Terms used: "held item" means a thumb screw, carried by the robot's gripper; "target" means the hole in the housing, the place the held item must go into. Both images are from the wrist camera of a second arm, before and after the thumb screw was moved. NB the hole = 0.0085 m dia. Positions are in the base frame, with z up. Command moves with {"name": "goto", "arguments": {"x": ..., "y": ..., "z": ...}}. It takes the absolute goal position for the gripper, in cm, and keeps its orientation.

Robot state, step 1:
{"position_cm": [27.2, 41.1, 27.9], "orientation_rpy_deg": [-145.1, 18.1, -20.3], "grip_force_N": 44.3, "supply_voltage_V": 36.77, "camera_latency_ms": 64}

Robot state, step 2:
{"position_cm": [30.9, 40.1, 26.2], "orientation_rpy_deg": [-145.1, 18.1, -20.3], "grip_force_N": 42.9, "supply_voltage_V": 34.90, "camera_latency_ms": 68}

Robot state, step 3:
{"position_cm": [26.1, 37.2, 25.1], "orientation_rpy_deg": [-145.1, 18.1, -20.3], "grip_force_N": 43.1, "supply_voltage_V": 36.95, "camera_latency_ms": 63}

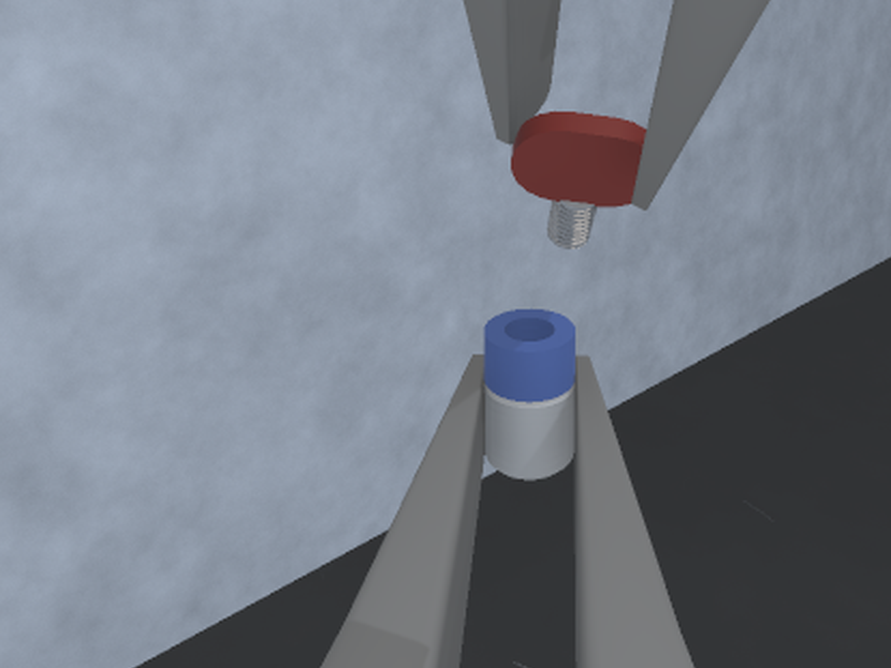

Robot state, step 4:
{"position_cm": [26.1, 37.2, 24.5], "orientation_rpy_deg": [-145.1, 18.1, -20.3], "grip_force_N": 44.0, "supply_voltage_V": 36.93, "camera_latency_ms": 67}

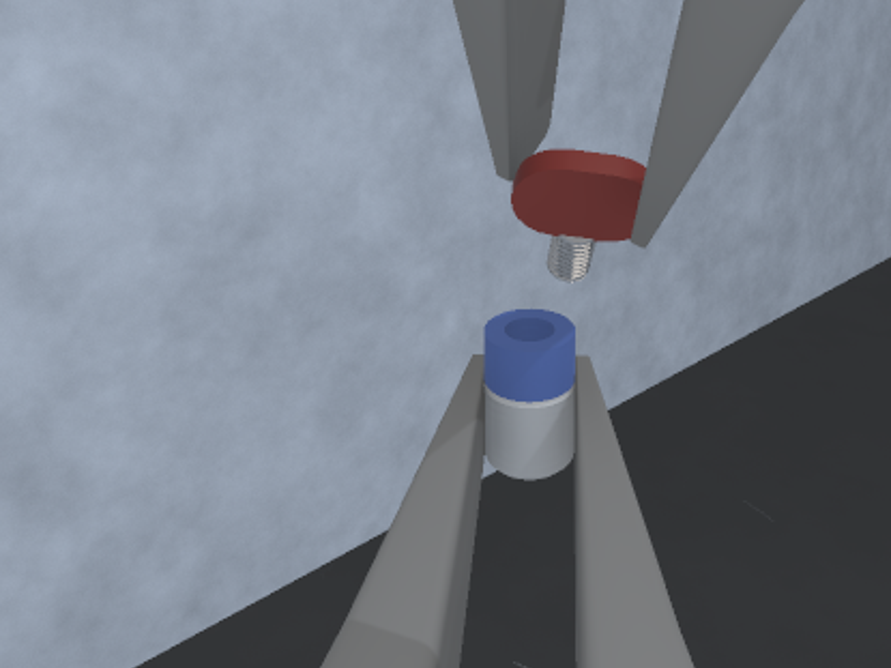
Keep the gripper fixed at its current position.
{"name": "goto", "arguments": {"x": 26.1, "y": 37.2, "z": 24.5}}
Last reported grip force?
44.0 N
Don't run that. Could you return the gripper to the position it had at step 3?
{"name": "goto", "arguments": {"x": 26.1, "y": 37.2, "z": 25.1}}
